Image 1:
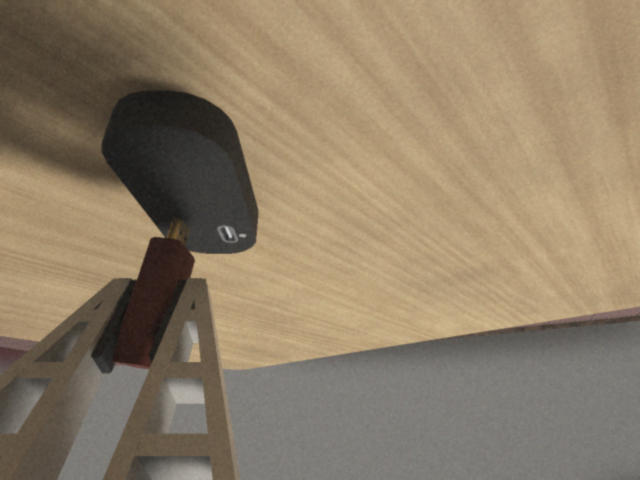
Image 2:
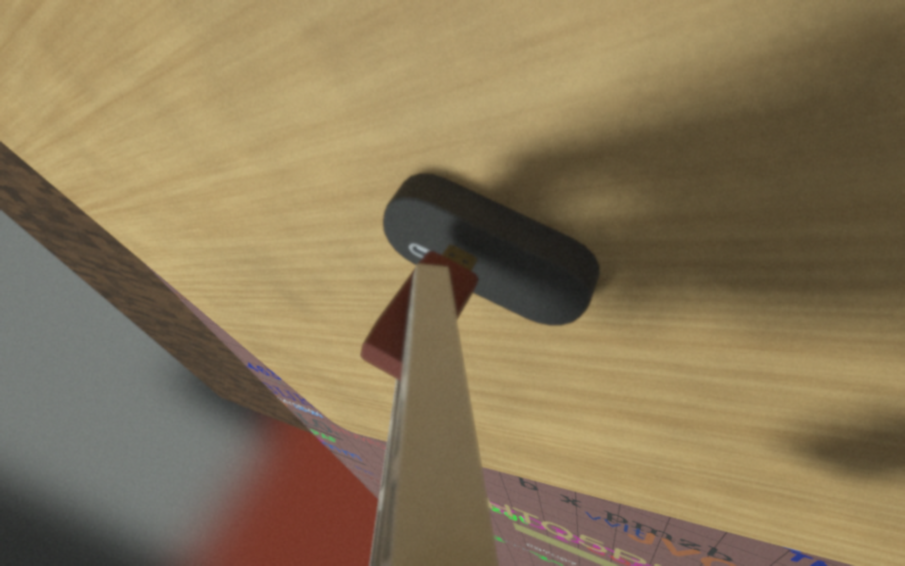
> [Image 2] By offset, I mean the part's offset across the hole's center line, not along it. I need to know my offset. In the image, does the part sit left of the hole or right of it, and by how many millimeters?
Right of it, 7.8 mm

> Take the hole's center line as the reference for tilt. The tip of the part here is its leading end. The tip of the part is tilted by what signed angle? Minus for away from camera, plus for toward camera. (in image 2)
-6°

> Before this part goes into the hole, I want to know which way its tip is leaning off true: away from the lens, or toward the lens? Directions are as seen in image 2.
Away from the lens

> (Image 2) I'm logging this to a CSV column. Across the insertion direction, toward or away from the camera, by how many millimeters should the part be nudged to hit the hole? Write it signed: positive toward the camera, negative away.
-11.2

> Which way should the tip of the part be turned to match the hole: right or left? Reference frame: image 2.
Left

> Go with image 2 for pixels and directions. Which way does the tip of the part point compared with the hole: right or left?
Right

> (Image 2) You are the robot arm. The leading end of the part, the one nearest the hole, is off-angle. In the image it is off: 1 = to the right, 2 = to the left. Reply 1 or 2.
1
